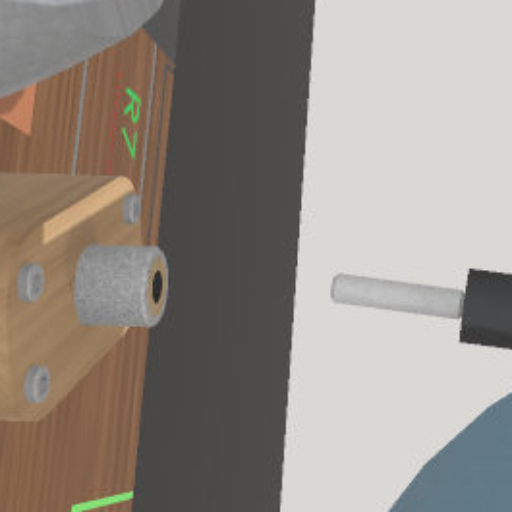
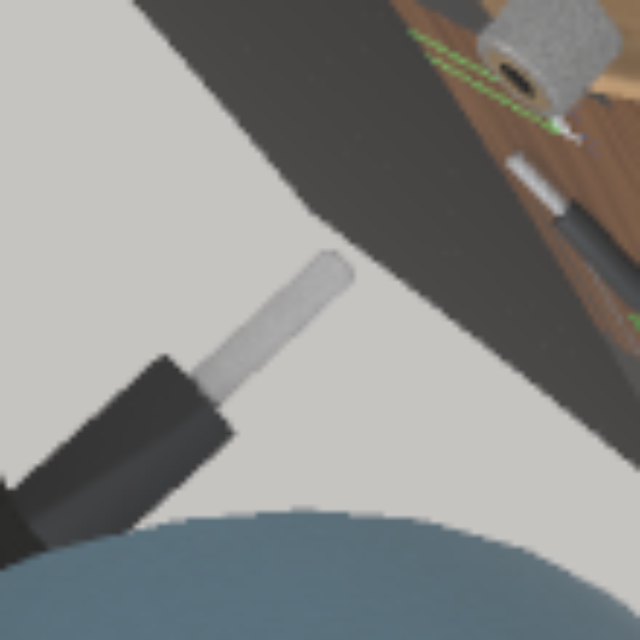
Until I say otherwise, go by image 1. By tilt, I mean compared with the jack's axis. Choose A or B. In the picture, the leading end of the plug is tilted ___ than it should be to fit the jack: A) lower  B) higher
B
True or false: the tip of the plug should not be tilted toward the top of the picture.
True
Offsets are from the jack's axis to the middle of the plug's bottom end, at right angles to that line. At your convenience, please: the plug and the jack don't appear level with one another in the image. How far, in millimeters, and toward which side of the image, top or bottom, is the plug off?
Toward the top, 0.7 mm
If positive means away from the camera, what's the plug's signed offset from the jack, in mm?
+2.1 mm
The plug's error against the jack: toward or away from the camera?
Away
